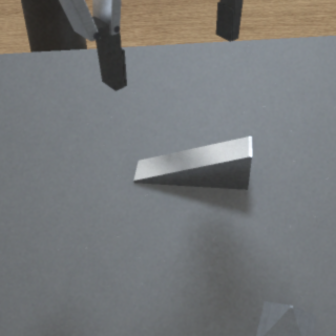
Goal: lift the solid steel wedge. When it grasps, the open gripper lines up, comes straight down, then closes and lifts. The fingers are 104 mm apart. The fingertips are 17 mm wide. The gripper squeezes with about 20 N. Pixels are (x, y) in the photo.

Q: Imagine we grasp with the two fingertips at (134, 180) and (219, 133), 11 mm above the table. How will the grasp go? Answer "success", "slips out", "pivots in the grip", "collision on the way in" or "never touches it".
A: slips out
